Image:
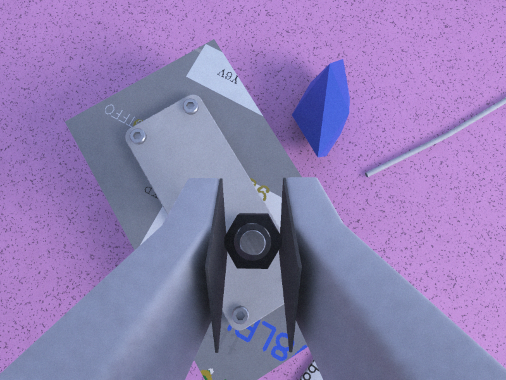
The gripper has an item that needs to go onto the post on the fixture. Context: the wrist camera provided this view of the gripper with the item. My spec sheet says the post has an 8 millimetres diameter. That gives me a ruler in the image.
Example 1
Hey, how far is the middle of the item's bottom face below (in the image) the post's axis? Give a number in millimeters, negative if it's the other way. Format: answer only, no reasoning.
-2

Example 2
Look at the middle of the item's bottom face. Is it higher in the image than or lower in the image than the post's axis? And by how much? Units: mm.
2 mm higher

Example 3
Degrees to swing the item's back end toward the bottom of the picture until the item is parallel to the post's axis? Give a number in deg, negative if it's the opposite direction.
-8

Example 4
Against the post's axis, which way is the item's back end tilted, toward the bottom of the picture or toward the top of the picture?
Down

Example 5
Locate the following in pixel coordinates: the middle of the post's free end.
(252, 243)

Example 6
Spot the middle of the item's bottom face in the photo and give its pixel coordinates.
(253, 237)

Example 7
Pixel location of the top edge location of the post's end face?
(252, 230)

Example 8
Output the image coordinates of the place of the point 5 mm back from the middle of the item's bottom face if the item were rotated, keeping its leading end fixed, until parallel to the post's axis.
(254, 238)

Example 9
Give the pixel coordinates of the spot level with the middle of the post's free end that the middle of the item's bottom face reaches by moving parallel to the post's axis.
(253, 237)
